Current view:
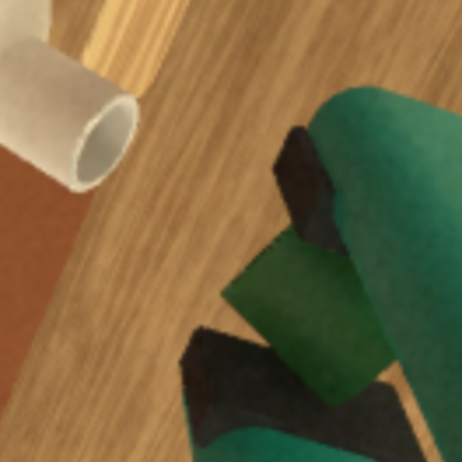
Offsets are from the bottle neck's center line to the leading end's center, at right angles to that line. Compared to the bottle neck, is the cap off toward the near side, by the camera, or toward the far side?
Toward the near side, 4.4 mm.

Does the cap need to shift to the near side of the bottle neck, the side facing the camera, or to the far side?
far

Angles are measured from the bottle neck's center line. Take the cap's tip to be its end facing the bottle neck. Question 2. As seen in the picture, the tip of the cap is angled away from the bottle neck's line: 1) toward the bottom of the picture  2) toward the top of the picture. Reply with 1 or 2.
2

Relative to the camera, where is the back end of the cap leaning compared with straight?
Away from the camera

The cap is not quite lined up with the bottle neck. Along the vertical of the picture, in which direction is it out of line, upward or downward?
Upward
